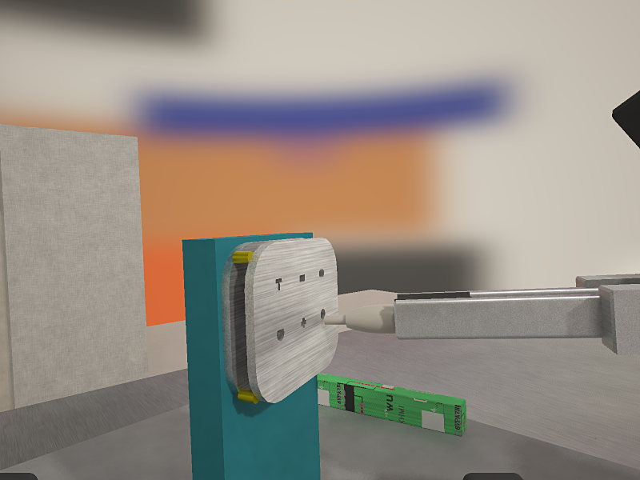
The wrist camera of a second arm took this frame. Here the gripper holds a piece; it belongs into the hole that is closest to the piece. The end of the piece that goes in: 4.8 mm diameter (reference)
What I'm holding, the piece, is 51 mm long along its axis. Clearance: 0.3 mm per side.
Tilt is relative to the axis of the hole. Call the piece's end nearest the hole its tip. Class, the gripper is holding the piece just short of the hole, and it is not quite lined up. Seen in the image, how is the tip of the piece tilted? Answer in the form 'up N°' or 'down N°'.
down 5°
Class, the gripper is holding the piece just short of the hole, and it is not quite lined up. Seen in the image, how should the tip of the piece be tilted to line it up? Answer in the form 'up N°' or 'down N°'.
up 5°
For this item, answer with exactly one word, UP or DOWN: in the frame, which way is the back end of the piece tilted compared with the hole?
UP
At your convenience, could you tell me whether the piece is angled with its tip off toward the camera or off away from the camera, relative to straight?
Toward
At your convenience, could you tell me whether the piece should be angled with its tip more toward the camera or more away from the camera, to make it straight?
Away
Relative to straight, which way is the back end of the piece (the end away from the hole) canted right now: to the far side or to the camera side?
Far side
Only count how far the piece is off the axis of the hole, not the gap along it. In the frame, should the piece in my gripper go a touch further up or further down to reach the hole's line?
up
